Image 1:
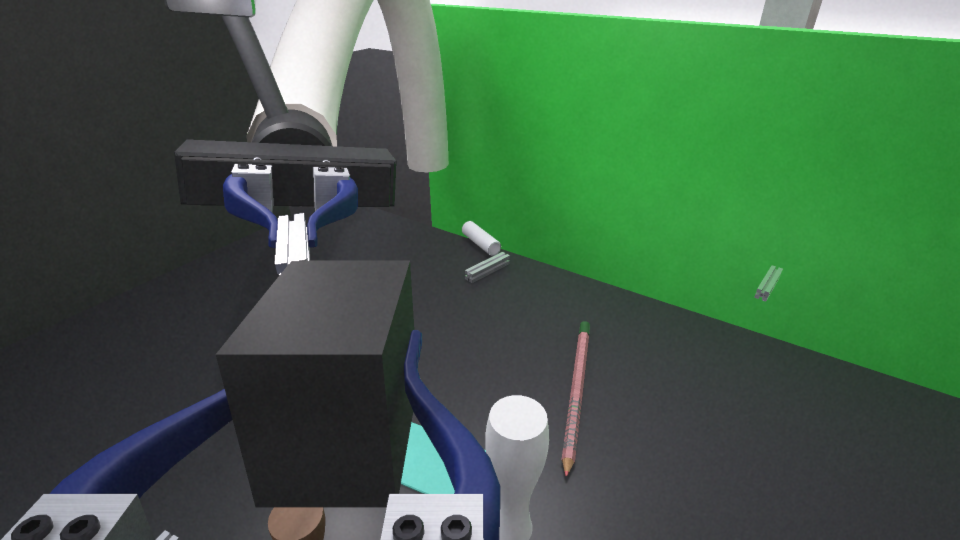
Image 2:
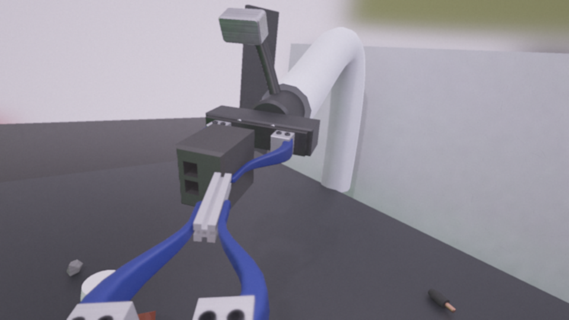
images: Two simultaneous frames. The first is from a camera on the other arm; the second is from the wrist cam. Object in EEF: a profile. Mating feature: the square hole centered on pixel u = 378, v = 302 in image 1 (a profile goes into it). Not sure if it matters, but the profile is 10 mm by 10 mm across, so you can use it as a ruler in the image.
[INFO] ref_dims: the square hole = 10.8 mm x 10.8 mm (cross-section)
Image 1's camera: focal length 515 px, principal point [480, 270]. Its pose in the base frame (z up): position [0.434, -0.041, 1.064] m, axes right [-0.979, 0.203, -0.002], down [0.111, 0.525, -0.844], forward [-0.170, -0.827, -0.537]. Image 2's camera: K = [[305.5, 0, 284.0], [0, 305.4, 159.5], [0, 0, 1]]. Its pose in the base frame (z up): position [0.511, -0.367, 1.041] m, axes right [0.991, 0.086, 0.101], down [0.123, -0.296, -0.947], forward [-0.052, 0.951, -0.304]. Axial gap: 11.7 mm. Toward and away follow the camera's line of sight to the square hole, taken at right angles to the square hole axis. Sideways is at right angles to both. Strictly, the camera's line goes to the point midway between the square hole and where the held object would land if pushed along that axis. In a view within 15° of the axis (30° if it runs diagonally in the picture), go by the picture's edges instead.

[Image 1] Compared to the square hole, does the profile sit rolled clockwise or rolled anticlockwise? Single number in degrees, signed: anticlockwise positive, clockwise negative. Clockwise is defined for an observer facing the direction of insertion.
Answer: -3.0

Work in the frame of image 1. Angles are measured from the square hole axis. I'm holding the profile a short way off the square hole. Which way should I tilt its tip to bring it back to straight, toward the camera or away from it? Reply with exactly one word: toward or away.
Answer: away

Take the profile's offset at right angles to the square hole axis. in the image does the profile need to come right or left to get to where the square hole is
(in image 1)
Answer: right

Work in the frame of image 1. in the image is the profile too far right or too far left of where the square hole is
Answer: too far left

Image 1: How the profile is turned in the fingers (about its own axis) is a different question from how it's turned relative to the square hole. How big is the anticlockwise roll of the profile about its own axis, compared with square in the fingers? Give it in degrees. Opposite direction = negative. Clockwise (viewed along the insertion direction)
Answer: -9.4

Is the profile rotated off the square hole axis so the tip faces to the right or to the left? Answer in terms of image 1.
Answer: Right

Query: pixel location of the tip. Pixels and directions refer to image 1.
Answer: [293, 274]

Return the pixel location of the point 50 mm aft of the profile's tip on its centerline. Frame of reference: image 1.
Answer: [293, 226]

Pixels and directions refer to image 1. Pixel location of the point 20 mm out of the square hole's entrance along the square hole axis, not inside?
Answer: [388, 275]

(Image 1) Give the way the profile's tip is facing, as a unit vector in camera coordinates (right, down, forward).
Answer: [0.31, 0.40, -0.86]

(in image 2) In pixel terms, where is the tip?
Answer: [222, 180]

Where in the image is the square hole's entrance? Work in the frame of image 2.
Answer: [190, 169]

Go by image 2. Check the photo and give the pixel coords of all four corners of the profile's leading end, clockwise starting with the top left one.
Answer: [214, 172], [231, 173], [230, 188], [214, 186]

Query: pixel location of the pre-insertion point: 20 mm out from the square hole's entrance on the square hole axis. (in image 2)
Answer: [172, 182]

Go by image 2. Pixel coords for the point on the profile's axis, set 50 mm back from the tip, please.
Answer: [204, 232]

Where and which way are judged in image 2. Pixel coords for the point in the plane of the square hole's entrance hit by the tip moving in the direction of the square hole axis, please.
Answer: [231, 172]

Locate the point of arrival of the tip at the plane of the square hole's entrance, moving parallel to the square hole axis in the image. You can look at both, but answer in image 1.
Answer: [281, 290]

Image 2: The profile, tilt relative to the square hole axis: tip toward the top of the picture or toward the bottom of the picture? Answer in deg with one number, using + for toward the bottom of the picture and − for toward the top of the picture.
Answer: -12.7

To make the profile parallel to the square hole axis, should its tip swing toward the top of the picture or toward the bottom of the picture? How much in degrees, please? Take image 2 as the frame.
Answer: Down, 12.7°
